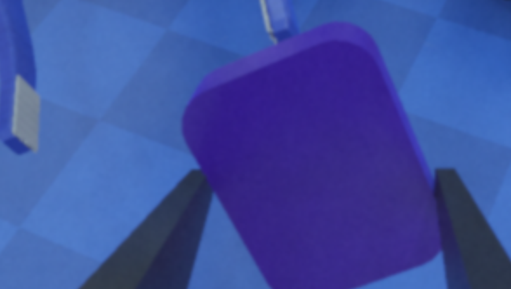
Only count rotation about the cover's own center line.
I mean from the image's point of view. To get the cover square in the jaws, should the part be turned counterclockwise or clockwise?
Clockwise
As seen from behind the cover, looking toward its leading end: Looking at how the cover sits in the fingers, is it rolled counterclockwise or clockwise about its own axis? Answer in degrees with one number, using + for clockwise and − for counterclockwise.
-22
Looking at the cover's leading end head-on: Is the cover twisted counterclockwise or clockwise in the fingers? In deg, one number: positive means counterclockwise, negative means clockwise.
-22
